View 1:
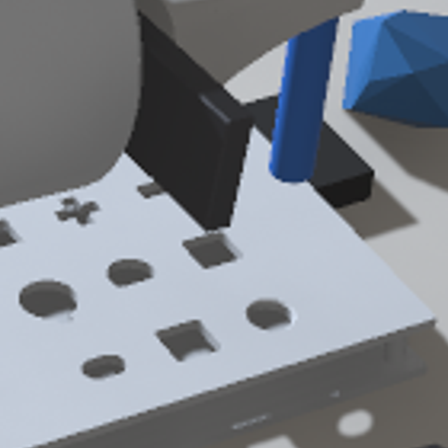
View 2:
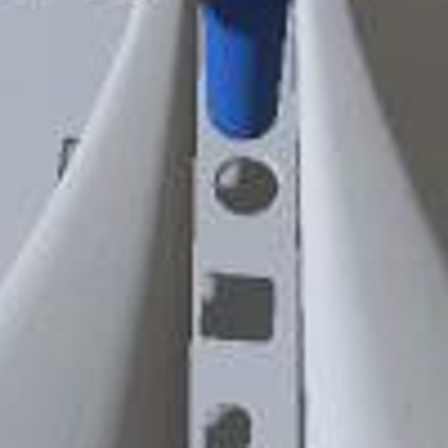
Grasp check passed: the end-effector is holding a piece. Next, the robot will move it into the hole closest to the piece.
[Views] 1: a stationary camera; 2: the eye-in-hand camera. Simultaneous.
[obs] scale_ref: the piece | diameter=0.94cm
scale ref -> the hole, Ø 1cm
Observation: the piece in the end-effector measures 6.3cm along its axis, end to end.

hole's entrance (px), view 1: (270, 314)
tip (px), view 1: (291, 169)
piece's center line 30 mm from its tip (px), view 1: (310, 49)
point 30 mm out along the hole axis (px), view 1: (286, 203)
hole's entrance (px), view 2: (248, 184)
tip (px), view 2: (242, 109)
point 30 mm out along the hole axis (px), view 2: (247, 130)
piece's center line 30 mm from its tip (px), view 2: (245, 26)
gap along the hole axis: 38 mm
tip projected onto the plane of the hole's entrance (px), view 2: (244, 181)
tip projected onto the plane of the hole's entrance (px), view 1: (270, 312)

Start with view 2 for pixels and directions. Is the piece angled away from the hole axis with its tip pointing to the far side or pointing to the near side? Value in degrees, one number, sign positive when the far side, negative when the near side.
0

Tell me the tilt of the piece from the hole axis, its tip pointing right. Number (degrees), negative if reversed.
-1

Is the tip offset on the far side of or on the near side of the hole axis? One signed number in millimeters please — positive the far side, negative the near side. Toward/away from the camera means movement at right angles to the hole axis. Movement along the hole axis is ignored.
0
